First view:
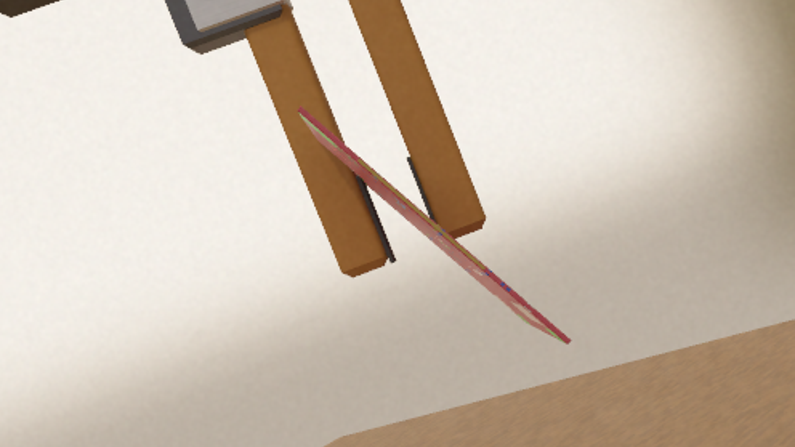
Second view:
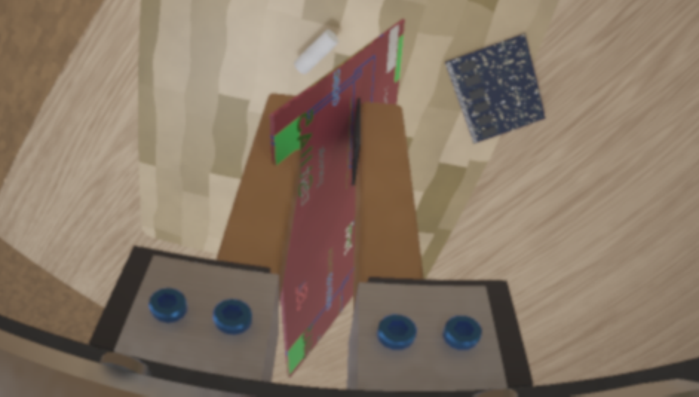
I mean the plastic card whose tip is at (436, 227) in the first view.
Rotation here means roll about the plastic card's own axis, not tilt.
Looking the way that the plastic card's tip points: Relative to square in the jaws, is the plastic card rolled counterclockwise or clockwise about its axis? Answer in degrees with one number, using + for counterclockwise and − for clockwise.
-28
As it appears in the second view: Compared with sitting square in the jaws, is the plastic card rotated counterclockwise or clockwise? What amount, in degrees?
Clockwise, 28°
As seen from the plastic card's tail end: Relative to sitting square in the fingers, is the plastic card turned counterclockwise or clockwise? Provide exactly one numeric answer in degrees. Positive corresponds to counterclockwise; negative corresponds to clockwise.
-28
